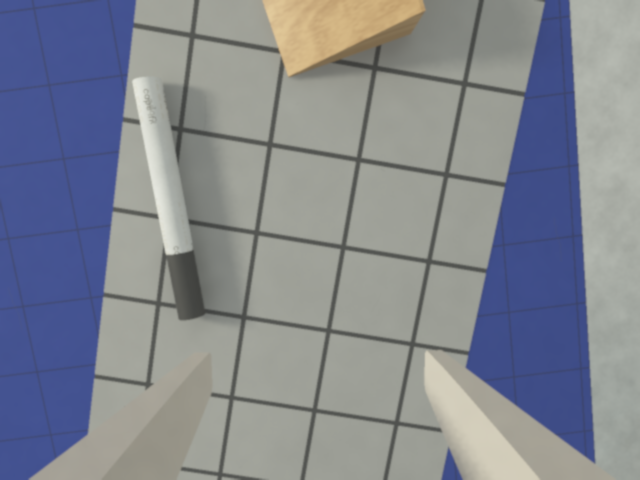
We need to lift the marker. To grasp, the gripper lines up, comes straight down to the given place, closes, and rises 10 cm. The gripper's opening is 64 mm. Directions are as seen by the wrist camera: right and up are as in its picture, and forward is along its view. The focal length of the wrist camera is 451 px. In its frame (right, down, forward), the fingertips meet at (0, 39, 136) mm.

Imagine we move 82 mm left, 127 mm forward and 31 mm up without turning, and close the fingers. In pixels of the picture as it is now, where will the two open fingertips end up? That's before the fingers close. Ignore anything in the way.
(123, 254) and (233, 253)

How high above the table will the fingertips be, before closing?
16 mm

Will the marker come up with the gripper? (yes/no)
no

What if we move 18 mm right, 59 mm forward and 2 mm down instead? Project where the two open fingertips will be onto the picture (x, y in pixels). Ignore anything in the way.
(286, 335) and (434, 334)

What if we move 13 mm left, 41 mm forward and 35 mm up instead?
(204, 251) and (368, 250)

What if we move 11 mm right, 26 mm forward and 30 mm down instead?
(258, 433) and (437, 432)

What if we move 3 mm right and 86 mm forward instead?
(258, 319) and (389, 318)

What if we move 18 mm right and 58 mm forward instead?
(286, 331) and (434, 330)

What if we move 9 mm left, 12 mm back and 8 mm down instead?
(167, 414) and (401, 411)

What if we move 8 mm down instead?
(211, 398) and (424, 396)
